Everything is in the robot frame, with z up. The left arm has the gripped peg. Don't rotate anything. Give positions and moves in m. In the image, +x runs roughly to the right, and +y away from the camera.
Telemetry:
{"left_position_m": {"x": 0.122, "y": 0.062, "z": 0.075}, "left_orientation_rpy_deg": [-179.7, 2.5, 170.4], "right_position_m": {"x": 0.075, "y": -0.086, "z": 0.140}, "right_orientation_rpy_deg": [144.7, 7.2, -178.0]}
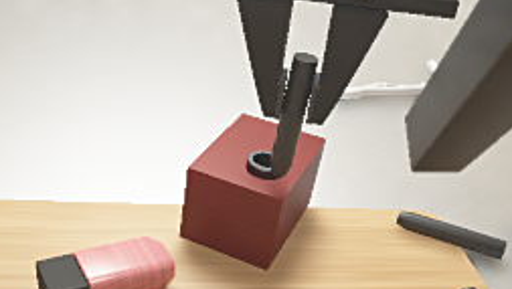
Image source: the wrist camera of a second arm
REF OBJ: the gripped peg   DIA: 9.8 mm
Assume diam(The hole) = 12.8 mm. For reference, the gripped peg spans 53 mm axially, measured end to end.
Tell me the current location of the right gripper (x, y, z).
{"x": 0.075, "y": -0.086, "z": 0.140}

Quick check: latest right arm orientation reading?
[144.7, 7.2, -178.0]
